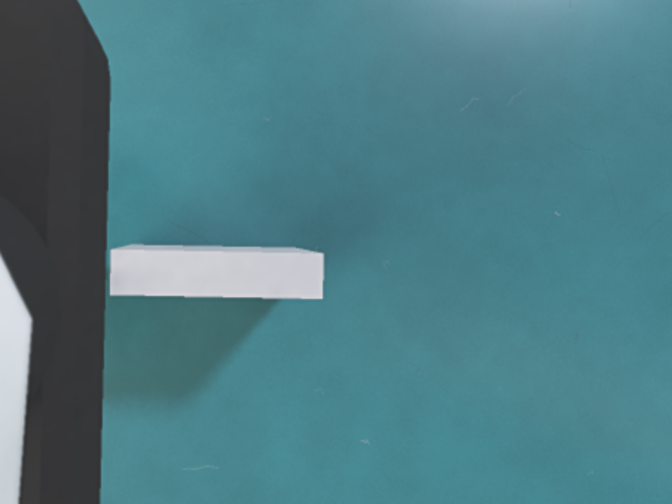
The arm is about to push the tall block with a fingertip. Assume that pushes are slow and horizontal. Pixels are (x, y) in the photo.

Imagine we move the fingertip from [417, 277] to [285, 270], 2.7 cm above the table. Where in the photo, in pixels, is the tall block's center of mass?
[214, 268]

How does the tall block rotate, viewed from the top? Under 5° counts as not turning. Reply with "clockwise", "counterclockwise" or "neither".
neither
